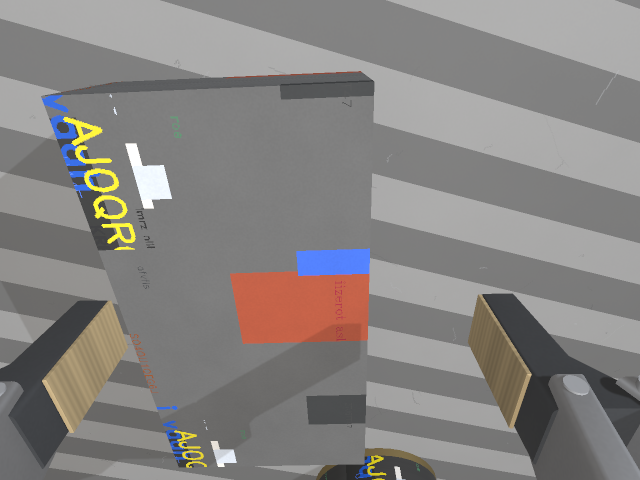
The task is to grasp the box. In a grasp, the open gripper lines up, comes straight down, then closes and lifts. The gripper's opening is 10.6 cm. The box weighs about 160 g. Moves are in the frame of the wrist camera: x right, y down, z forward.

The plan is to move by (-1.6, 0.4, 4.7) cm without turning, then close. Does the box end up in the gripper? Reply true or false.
true
